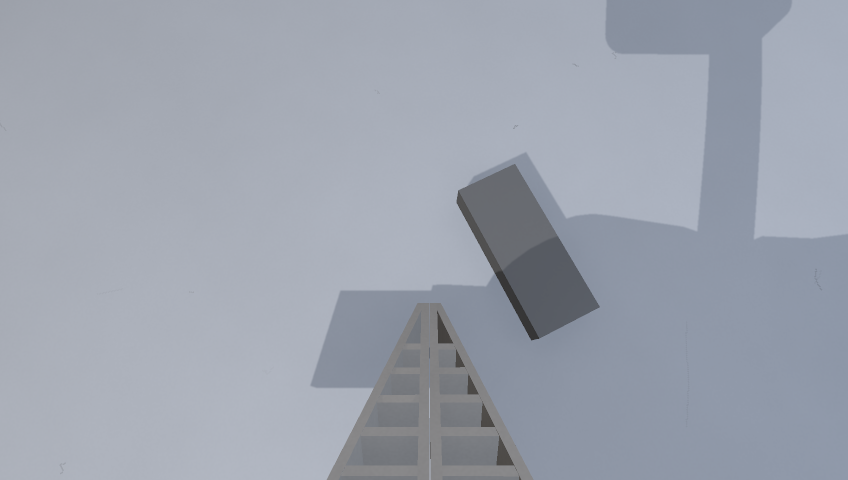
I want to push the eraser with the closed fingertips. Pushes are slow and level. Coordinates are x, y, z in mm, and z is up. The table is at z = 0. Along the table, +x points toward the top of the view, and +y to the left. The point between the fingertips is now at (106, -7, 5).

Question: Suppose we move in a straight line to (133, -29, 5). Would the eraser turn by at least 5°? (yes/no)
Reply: yes
